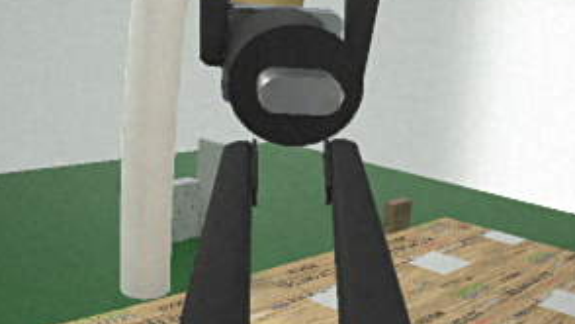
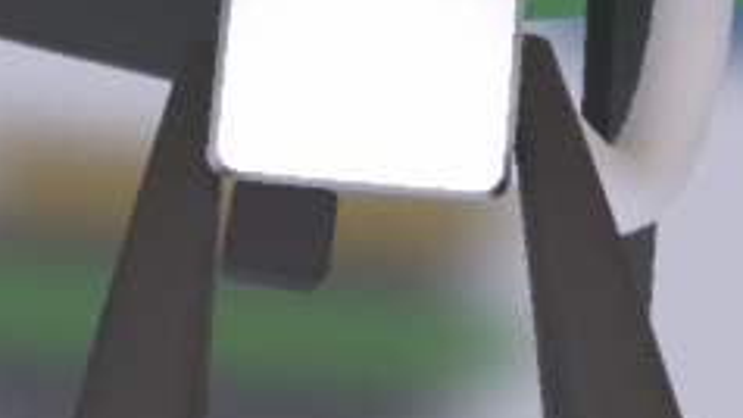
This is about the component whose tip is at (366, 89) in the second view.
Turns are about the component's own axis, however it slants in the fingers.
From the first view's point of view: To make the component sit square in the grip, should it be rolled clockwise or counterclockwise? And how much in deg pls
Clockwise, 6°
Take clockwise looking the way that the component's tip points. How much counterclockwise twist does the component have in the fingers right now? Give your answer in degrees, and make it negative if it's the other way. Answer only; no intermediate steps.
-6
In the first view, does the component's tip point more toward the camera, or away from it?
Toward
